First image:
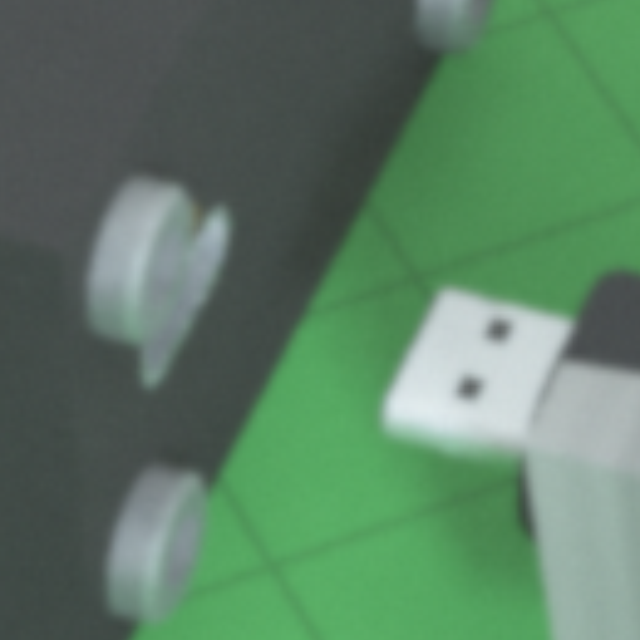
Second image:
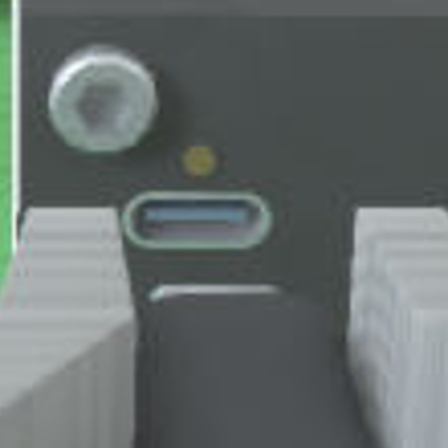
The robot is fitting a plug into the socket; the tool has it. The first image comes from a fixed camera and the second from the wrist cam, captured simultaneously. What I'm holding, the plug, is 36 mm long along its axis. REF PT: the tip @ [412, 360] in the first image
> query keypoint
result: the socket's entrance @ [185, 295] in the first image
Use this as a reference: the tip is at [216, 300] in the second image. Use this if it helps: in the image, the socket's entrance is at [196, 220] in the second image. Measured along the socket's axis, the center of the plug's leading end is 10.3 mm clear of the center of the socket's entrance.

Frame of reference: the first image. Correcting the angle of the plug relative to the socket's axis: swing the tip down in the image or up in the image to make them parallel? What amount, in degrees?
0°
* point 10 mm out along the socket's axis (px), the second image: [206, 284]
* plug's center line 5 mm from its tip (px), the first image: [520, 388]
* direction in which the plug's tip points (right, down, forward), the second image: [0.01, -0.45, 0.89]
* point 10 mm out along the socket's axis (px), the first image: [399, 353]
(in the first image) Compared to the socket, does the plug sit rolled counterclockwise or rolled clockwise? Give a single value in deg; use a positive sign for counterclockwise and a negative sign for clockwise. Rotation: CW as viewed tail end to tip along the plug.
0
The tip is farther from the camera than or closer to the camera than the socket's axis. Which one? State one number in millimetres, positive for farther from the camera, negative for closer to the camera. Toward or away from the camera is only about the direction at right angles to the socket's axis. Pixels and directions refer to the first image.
1.1
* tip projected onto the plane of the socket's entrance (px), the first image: [191, 300]
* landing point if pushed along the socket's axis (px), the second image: [205, 233]
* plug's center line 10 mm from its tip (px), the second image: [230, 376]
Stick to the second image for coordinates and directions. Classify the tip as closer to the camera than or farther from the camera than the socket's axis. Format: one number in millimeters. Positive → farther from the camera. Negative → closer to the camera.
1.0
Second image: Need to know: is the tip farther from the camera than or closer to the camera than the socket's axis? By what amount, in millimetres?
1.0 mm farther
